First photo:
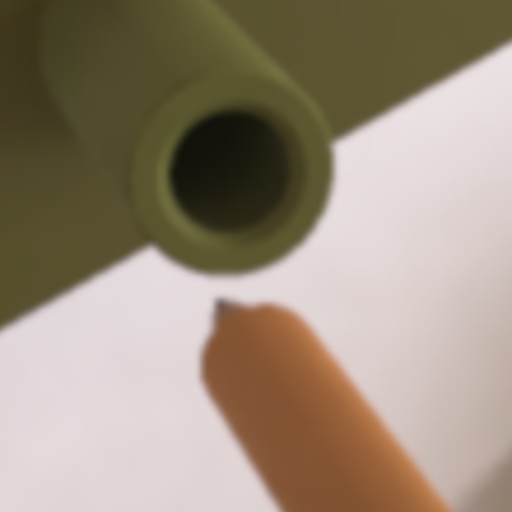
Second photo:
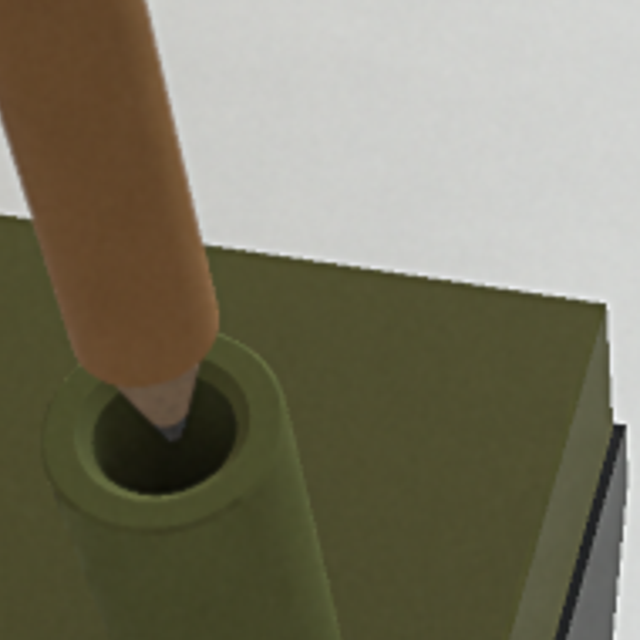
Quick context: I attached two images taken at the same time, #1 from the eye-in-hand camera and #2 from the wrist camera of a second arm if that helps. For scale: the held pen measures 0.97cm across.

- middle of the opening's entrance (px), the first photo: (233,176)
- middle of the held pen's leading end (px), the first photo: (219,303)
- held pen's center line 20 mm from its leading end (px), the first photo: (286,400)
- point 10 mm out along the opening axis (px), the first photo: (263,213)
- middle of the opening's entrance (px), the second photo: (161,425)
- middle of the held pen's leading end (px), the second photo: (173,433)
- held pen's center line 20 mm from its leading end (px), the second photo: (124,254)
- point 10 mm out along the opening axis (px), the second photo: (137,346)
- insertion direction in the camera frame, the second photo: [0.23, 0.56, 0.79]
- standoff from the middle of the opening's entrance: 10.1 mm
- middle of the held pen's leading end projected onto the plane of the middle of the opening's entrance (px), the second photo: (197,512)
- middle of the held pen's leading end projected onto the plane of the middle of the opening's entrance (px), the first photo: (191,262)
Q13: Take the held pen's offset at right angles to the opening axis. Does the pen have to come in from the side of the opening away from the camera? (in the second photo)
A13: No
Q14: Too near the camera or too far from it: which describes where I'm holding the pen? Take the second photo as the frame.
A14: Too near the camera.
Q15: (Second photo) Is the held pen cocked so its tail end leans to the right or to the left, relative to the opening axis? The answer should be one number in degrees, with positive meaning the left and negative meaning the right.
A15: -1
